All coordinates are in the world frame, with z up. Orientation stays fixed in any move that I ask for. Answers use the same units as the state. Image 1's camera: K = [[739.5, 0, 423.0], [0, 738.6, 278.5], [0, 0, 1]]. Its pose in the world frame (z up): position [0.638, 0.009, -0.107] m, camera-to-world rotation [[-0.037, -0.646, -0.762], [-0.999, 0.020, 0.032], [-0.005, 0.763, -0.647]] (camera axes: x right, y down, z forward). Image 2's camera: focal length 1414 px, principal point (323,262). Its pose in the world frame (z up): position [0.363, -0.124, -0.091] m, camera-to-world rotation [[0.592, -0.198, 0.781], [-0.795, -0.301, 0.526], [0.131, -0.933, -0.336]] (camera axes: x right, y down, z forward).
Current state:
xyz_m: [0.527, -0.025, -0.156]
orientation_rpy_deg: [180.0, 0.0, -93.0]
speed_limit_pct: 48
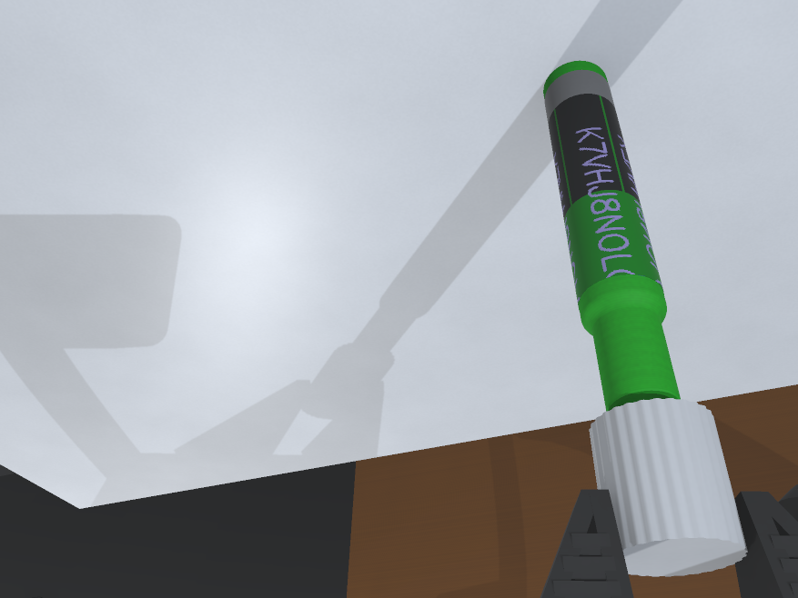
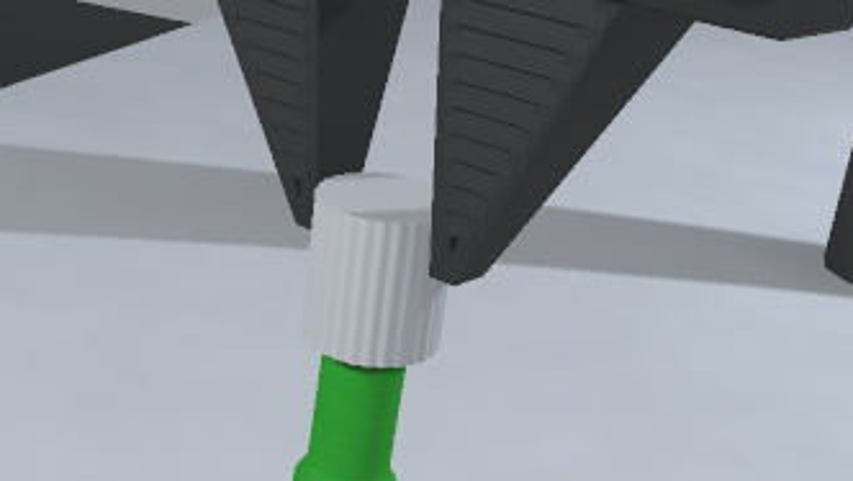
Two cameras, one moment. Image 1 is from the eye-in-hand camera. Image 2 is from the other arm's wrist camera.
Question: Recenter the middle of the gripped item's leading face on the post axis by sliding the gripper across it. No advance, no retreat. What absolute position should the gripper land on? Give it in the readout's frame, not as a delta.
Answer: [0.527, -0.025, -0.156]
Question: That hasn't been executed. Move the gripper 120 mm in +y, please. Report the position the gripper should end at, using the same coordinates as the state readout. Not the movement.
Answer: [0.527, 0.095, -0.156]
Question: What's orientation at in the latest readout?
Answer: [180.0, 0.0, -93.0]
